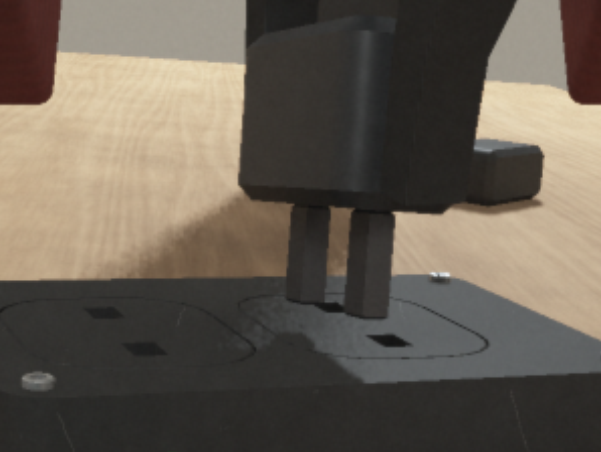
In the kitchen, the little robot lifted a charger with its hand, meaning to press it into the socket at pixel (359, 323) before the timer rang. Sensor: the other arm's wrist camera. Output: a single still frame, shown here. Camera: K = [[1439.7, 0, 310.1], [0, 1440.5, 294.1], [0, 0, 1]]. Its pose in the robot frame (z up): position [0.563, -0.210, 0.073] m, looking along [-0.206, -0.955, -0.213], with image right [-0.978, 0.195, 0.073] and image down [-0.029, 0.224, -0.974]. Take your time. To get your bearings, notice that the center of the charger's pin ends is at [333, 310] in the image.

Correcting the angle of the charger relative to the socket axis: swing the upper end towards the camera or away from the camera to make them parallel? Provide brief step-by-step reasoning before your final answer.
If it were straight, the charger would be seen about 77° from end-on
It's seen about 86° from end-on
Its upper end leans 86 - 77 = 9° away from the camera, so its leading end points towards the camera
Answer: towards

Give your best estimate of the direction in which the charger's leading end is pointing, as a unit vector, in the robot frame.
[0.03, 0.15, -0.99]

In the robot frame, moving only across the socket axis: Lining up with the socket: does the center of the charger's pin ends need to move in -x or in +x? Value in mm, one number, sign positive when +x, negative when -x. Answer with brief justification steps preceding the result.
Move right ≈ 4.2 mm, along [-0.97, 0.24, 0.00]
Move away from the camera ≈ 17.4 mm, along [-0.24, -0.97, 0.00]
x: 4.2 × -0.97 + 17.4 × -0.24 = -8.2 mm
Answer: -8.2

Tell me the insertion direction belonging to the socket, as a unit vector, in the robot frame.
[0.00, 0.00, -1.00]

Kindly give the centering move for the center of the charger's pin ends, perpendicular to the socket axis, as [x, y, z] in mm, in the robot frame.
[-8.2, -16.0, 0.0]

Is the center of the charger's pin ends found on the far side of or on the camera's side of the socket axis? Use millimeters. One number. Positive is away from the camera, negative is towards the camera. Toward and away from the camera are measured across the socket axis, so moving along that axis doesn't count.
-17.4

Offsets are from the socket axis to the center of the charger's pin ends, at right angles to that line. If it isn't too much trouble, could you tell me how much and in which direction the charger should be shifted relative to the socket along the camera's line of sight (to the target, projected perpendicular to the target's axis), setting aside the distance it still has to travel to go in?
17.4 mm away from the camera
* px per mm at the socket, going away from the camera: 1.4
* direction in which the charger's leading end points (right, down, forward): [-0.07, 1.00, 0.07]
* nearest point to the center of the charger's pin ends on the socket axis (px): [362, 288]
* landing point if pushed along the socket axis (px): [330, 347]
